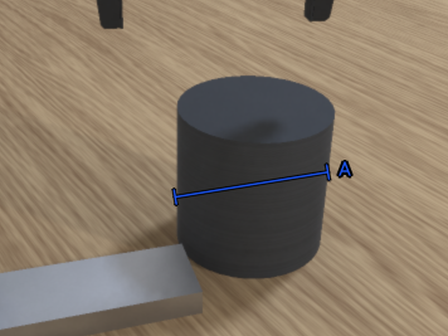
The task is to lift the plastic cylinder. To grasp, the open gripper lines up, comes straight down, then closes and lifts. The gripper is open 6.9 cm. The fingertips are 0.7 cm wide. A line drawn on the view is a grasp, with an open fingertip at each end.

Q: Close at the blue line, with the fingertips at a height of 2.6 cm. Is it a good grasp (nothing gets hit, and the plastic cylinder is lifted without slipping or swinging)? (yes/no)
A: yes
